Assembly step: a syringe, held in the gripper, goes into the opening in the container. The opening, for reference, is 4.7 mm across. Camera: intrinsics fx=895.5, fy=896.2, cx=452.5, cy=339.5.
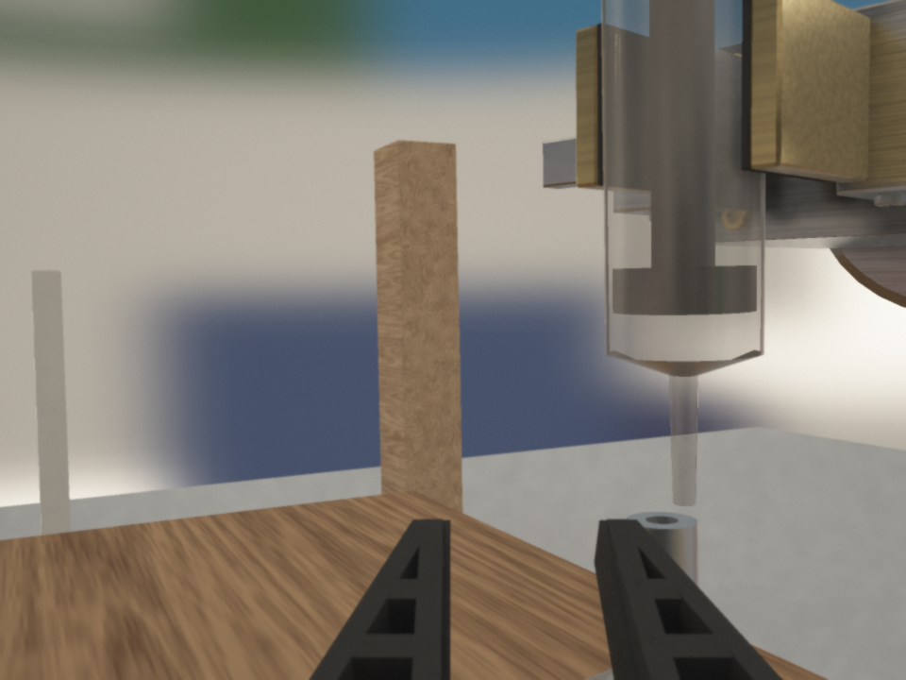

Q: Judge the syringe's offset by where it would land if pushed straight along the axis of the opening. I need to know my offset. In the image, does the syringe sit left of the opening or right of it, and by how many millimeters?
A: Right of it, 3.1 mm
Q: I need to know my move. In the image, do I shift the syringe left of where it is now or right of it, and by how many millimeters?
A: Left of it, 3.1 mm
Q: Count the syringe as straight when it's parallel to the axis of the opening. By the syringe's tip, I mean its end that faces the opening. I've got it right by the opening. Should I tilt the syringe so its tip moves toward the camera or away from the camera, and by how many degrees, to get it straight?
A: Tip toward the camera, 2°
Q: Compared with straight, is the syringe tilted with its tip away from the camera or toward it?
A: It's tilted with its tip away from the camera.
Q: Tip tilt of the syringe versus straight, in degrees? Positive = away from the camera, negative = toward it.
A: +2°
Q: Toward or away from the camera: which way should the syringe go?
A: Away from the camera
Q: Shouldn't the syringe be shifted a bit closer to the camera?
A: No
